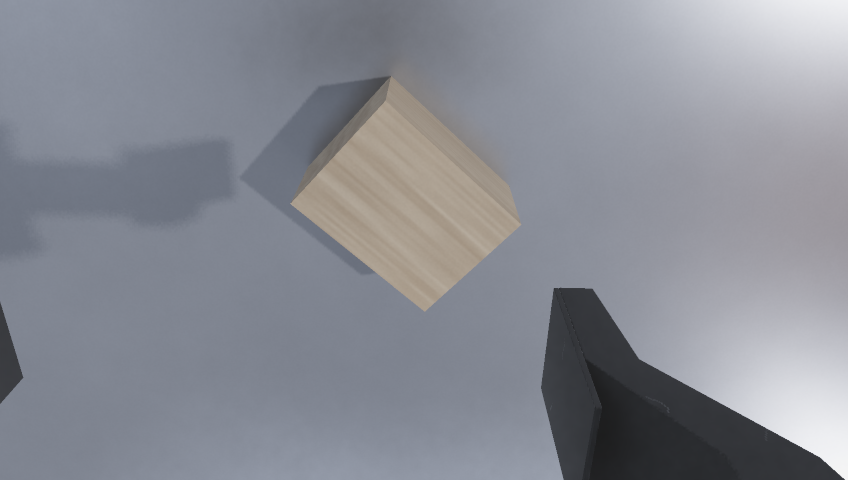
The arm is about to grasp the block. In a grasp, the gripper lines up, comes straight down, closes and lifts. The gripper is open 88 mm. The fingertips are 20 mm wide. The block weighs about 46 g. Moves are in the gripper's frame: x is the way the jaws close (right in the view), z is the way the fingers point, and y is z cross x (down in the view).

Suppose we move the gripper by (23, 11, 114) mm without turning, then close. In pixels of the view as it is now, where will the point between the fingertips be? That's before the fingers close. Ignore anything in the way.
(422, 165)

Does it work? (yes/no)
yes

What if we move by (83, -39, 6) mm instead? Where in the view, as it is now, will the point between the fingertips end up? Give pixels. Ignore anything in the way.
(833, 105)

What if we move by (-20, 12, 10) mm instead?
(184, 356)
